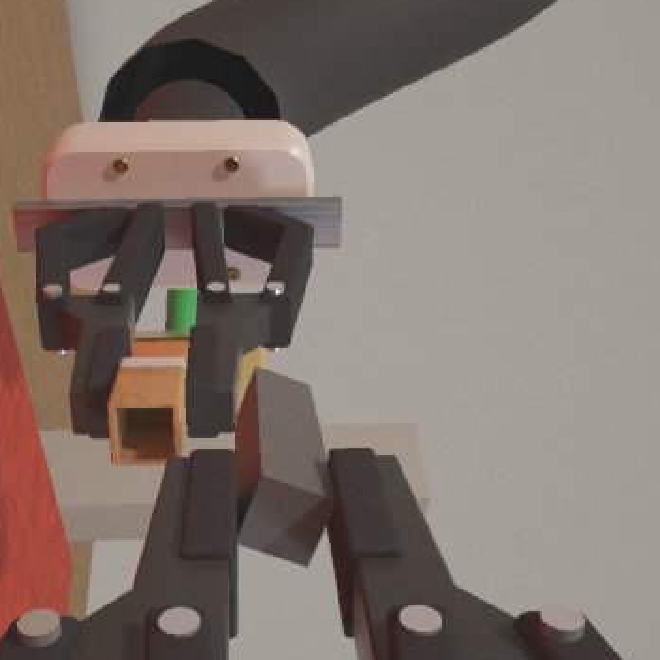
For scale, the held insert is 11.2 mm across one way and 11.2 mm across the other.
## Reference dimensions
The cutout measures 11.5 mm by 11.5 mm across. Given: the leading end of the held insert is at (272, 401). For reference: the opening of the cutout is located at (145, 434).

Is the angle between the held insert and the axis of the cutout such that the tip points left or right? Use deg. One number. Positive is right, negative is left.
0

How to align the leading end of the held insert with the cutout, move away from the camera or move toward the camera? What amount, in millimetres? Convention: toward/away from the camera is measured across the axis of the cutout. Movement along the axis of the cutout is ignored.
Away, 10.9 mm

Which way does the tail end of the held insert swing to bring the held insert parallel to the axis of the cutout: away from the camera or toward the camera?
Away

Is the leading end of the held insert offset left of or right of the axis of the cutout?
Right

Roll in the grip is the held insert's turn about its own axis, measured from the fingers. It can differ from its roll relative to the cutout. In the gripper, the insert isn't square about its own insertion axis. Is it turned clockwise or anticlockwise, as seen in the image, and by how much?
clockwise, 21°

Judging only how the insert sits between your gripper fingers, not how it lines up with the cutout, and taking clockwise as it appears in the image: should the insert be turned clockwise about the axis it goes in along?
No

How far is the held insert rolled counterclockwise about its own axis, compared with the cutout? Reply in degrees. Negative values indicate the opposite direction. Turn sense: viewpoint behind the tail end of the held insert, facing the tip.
-21

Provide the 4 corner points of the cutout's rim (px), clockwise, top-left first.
(114, 408), (172, 407), (174, 459), (118, 459)

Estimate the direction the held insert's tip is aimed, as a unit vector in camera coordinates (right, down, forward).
[0.00, -0.29, 0.96]

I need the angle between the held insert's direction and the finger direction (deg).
5°

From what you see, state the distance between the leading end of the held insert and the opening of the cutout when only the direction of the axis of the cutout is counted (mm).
3.5 mm

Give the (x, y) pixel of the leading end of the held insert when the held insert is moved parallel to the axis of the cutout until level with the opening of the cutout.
(271, 393)

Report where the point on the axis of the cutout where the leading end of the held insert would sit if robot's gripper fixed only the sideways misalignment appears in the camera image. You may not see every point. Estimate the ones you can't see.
(143, 442)

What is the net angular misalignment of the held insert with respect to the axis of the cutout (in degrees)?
5°
